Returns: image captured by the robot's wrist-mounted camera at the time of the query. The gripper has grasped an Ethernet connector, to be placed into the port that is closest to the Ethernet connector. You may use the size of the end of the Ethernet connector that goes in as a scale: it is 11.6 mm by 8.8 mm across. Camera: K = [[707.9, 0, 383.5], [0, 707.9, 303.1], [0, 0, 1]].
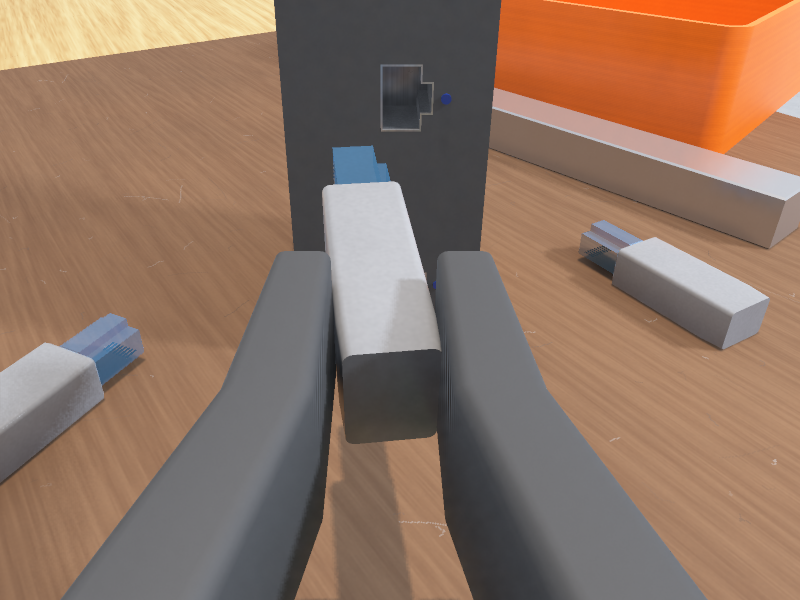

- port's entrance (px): (401, 98)
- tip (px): (353, 177)
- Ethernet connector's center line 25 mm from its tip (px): (368, 263)
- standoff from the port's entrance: 24.9 mm
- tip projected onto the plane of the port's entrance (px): (357, 126)
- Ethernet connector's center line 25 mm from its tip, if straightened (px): (346, 250)

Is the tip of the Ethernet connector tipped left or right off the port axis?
left

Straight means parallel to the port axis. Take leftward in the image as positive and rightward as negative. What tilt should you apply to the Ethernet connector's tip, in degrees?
-6.9°

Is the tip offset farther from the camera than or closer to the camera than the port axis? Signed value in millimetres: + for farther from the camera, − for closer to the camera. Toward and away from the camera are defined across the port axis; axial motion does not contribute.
+5.7

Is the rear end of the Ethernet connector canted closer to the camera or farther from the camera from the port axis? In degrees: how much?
5.3° farther

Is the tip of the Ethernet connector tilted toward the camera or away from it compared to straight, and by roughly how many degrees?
Toward the camera, 5.3°
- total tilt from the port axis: 8.7°
